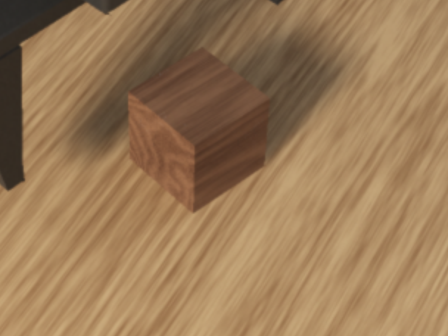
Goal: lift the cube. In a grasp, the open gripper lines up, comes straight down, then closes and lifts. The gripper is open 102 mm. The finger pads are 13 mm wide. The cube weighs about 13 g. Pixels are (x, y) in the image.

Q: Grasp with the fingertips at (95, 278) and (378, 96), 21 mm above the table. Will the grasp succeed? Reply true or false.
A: false
